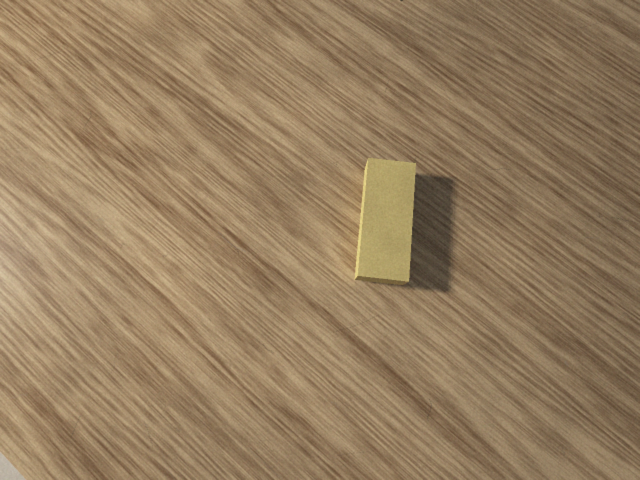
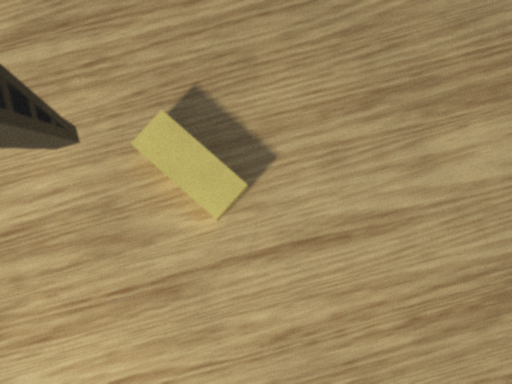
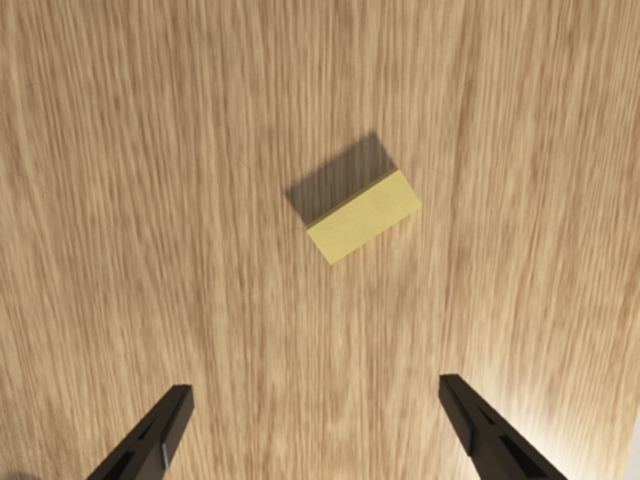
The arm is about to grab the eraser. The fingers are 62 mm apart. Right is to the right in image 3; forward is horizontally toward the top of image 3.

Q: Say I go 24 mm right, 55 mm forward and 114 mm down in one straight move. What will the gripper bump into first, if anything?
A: Nothing
